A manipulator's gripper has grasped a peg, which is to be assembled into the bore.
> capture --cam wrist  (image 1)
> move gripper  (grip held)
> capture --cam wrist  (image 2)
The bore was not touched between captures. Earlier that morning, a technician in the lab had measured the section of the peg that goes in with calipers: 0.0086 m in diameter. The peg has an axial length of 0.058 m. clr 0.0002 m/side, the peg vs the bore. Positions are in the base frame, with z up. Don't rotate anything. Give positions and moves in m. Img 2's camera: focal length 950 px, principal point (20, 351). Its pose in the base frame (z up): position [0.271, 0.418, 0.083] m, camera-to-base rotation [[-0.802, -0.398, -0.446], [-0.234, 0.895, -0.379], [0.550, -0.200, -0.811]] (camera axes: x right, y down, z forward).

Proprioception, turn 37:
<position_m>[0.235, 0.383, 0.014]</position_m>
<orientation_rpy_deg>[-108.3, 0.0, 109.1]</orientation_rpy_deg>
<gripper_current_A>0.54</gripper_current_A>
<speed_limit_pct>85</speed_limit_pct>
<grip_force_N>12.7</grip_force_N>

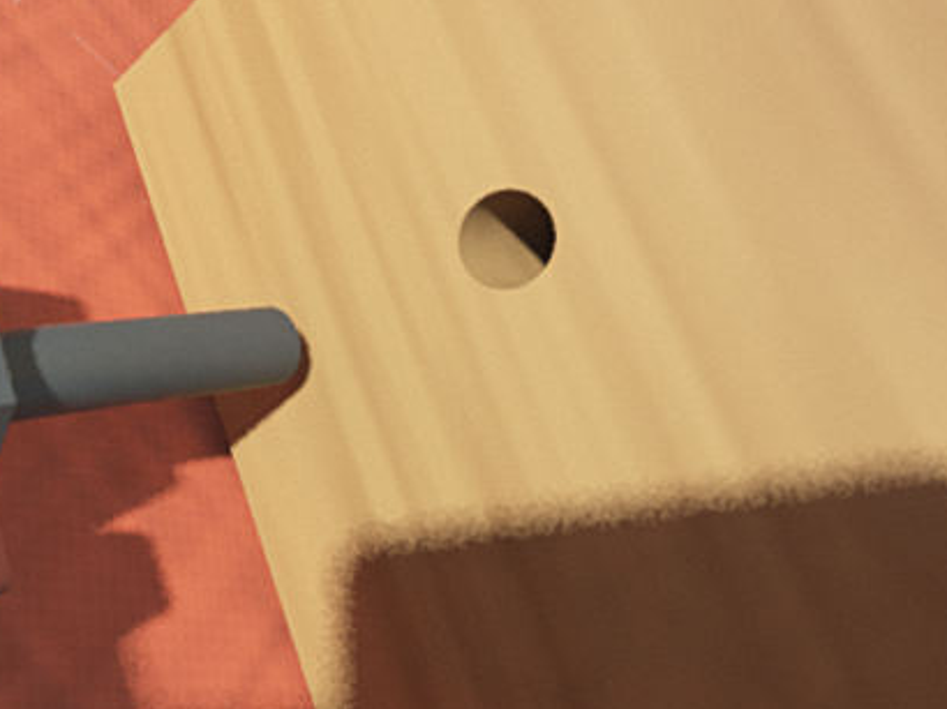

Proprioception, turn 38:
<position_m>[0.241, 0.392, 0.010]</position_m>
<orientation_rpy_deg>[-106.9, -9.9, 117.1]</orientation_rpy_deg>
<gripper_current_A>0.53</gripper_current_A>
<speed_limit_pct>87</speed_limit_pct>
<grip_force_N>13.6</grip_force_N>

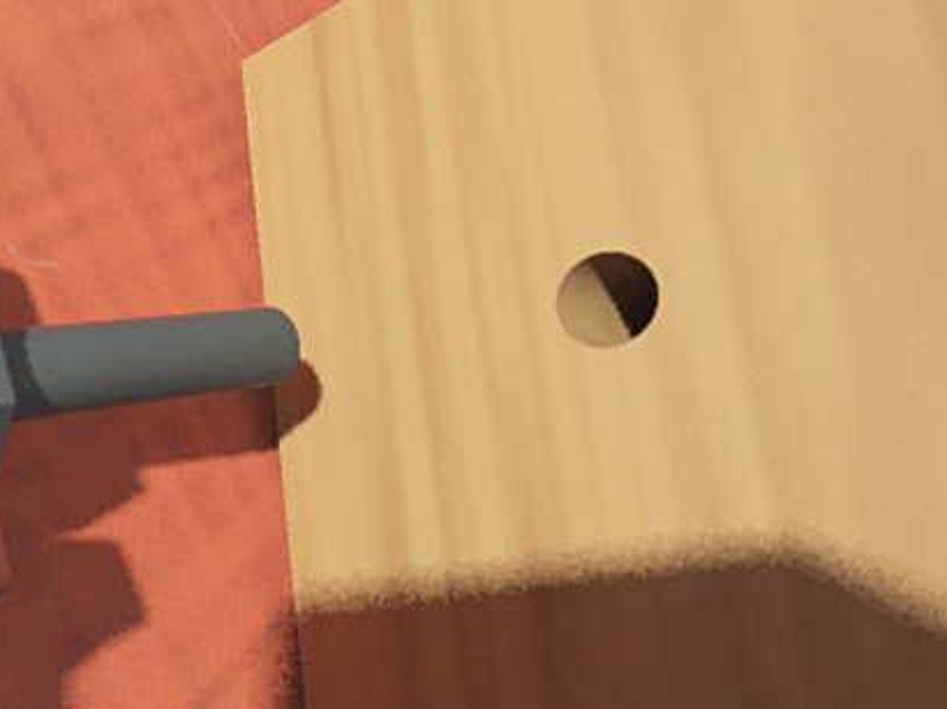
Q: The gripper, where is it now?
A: [0.241, 0.392, 0.010]
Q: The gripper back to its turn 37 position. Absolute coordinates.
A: [0.235, 0.383, 0.014]
